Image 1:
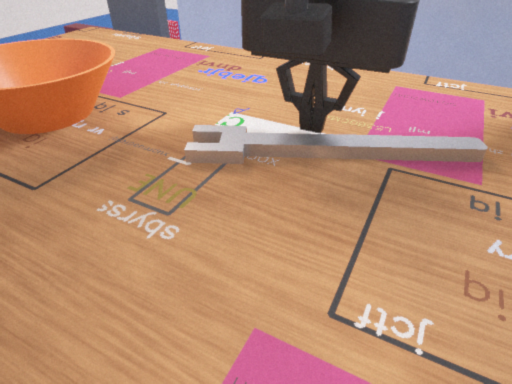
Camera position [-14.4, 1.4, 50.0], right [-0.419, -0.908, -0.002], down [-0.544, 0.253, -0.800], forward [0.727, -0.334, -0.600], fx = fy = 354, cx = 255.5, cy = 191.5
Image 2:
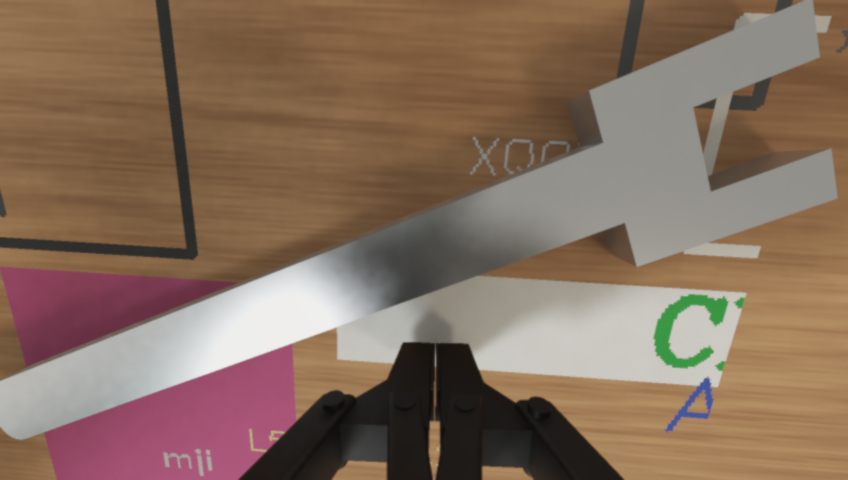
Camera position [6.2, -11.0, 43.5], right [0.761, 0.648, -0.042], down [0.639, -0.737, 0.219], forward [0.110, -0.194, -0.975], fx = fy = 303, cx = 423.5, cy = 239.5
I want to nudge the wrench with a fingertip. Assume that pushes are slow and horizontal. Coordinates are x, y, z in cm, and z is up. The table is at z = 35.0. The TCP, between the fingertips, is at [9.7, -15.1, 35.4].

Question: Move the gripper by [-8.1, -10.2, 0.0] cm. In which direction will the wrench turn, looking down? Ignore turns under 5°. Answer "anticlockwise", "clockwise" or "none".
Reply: none
